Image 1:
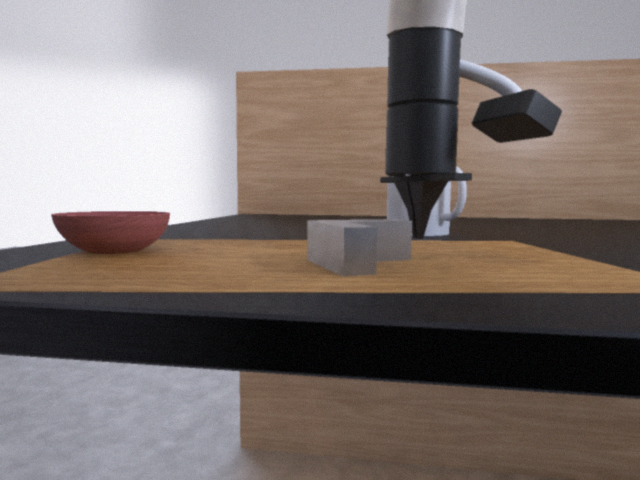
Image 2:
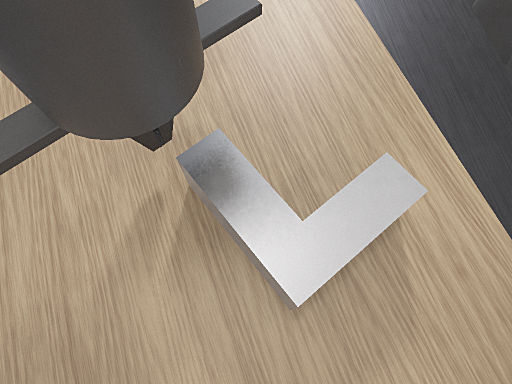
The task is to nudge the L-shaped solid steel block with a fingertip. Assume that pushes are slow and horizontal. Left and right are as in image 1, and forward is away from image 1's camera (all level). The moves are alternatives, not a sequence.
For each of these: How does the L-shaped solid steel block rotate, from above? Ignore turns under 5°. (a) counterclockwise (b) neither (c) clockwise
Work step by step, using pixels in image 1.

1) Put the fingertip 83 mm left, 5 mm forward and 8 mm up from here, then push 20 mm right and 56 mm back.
Center of mass: (354, 242)
Path: (329, 228) to (355, 234)
Looking along the push, its line passes 1 mm left of the center of mass.
That leaves almost no lever to turn it.
Answer: b

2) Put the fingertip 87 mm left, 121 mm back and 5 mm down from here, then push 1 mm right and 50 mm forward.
Center of mass: (354, 242)
Path: (327, 263) to (327, 253)
Looking along the push, its line passes 22 mm left of the center of mass.
The fingertip meets that side 68° from head-on, so it slides along it, and the force ends up near the center of mass.
Answer: b

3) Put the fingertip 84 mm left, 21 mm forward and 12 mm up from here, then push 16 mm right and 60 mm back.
Center of mass: (354, 242)
Path: (327, 223) to (348, 228)
Looking along the push, its line passes 1 mm right of the center of mass.
That leaves almost no lever to turn it.
Answer: b

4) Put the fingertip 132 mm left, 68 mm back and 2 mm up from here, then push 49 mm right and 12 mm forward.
Center of mass: (354, 242)
Path: (268, 243) to (330, 241)
Looking along the push, its line passes 2 mm left of the center of mass.
That leaves almost no lever to turn it.
Answer: b

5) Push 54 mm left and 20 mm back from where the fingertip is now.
Center of mass: (354, 242)
Path: (418, 238) to (362, 240)
Looking along the push, its line passes 27 mm right of the center of mass.
Pushing on the right turns it counterclockwise.
Answer: a

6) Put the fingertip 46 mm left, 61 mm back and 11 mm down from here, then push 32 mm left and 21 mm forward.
Center of mass: (354, 242)
Path: (377, 259) to (336, 255)
Looking along the push, its line passes 3 mm right of the center of mass.
The fingertip meets that side 36° from head-on, so it slides along it, and the force ends up right of the center of mass.
That turns it counterclockwise.
Answer: a
